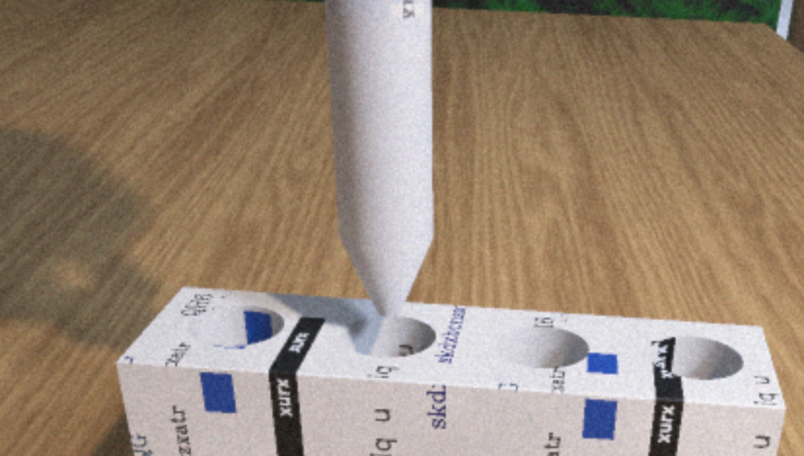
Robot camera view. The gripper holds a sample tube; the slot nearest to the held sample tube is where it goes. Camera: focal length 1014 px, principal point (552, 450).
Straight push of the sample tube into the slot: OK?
Yes. It's lined up and straight, so push it straight in.
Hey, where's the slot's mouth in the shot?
(389, 335)
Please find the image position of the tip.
(389, 312)
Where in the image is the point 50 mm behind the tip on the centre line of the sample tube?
(380, 71)
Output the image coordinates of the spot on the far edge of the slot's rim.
(388, 315)
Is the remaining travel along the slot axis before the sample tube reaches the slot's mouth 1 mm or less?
No
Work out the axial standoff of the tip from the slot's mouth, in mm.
5.8 mm
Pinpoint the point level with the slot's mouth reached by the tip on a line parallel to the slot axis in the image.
(389, 336)
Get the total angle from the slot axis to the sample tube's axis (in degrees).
0 degrees
